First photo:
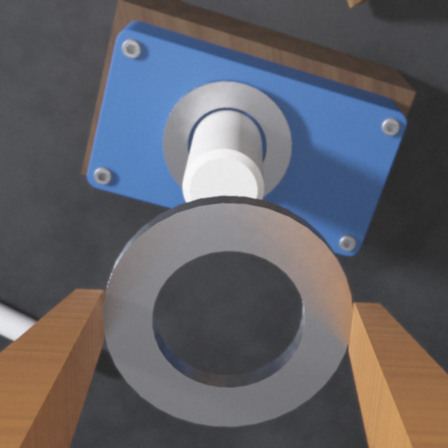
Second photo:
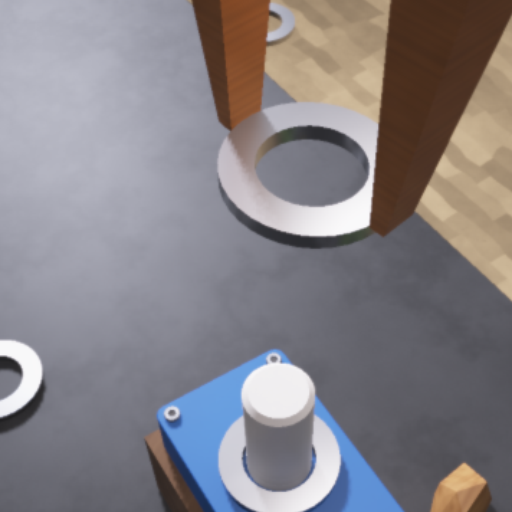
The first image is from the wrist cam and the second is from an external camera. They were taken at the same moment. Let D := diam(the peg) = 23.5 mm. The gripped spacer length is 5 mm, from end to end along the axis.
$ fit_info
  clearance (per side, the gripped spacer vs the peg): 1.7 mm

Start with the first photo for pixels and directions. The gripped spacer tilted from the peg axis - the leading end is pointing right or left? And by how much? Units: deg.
left, 2°

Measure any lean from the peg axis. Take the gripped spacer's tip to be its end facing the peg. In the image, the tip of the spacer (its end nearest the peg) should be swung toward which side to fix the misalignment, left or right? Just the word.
right

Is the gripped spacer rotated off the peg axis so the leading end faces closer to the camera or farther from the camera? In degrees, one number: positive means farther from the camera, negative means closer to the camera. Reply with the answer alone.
2

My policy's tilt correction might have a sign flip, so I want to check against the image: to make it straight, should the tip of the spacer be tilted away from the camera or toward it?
The tip should be tilted toward the camera.

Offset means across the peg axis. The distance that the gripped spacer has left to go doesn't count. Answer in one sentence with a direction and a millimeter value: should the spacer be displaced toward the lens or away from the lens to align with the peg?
It should be displaced 8.4 mm away from the lens.

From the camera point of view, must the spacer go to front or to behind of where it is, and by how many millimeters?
To behind, 8.4 mm
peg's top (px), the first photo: (223, 190)
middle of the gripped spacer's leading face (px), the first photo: (228, 310)
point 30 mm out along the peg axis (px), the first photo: (220, 229)
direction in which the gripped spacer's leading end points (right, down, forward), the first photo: [-0.07, -0.40, 0.92]
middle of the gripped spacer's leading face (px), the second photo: (310, 178)
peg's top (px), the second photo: (278, 391)
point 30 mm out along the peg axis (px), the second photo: (277, 337)
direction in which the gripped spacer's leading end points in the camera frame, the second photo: [-0.04, 0.60, 0.80]
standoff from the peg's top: 90.4 mm
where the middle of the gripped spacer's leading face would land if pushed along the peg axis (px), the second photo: (304, 381)
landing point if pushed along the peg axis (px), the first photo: (236, 163)
